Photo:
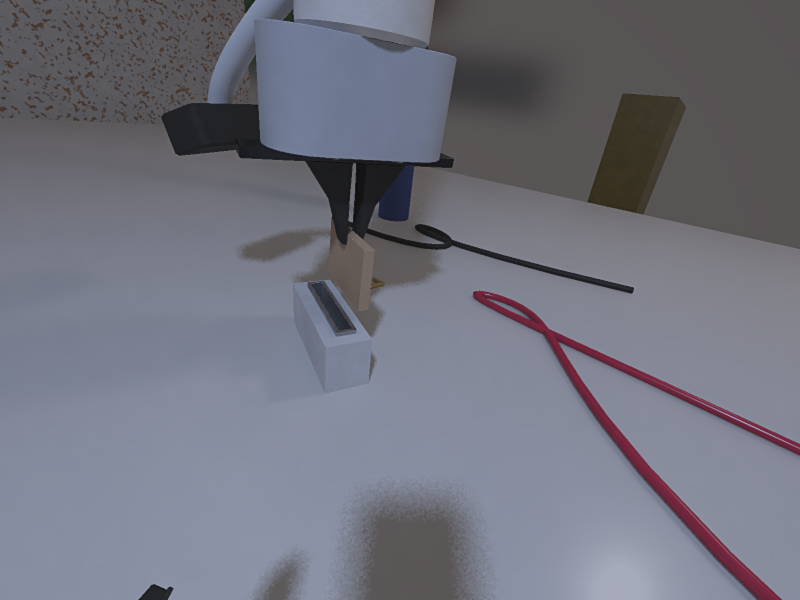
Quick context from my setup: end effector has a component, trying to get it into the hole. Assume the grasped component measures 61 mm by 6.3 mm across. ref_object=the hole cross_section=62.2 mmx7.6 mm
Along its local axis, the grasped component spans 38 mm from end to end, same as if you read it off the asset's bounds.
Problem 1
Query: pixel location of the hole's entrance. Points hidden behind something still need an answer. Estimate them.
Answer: (329, 303)
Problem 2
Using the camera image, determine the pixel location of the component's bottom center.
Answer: (346, 289)
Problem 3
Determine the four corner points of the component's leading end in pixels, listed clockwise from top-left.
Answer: (328, 271), (336, 271), (368, 310), (358, 311)
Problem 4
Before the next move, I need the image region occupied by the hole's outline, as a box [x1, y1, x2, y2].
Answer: [310, 282, 352, 330]
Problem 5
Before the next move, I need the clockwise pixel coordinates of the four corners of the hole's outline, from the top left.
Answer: (310, 283), (321, 282), (352, 328), (339, 330)
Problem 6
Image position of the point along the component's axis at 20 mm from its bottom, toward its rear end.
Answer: (348, 260)
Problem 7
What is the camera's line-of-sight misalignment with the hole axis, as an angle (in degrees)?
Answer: 61.4
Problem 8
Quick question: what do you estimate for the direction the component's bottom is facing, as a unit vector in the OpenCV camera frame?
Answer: [-0.14, 0.90, 0.41]
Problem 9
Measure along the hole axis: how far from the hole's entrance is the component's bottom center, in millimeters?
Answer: 4.2 mm
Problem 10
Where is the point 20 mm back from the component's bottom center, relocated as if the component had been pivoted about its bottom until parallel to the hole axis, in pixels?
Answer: (347, 260)
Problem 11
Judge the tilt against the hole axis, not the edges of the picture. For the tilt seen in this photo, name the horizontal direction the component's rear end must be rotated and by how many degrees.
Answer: Left, 1.9°
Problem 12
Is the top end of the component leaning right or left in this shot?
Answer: Right.
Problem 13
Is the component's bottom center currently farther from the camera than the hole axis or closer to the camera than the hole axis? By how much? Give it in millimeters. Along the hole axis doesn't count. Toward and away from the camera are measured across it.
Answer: 12.8 mm farther
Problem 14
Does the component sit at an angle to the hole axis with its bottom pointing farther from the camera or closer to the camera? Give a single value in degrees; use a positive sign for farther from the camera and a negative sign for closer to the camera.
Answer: -1.4
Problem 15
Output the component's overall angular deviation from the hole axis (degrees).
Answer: 2.4
